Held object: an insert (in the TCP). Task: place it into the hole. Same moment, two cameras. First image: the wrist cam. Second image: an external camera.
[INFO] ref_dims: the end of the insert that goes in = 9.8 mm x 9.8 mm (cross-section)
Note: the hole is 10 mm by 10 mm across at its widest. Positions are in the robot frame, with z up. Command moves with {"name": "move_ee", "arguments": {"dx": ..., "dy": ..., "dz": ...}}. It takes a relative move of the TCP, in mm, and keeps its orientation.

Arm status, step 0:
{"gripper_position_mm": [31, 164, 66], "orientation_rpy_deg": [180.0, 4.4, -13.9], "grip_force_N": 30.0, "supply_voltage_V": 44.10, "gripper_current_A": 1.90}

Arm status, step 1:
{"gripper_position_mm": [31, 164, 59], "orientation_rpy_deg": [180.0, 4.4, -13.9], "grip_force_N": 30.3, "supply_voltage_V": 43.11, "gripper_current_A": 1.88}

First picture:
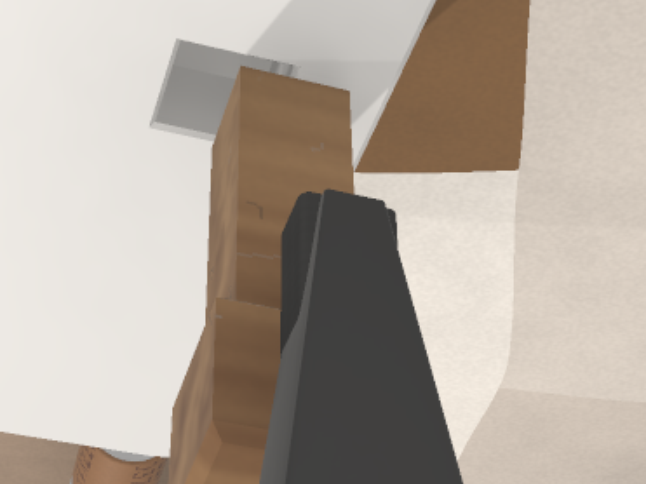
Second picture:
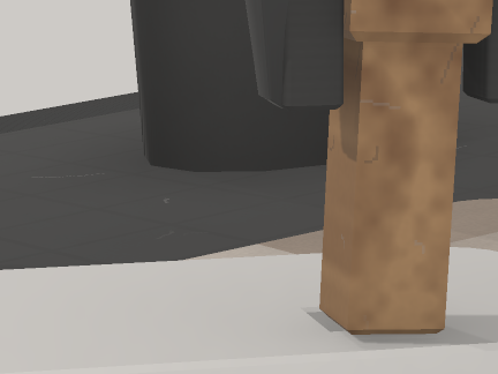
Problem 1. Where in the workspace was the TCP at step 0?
[31, 164, 66]

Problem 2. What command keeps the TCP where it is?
{"name": "move_ee", "arguments": {"dx": 0, "dy": 0, "dz": 0}}
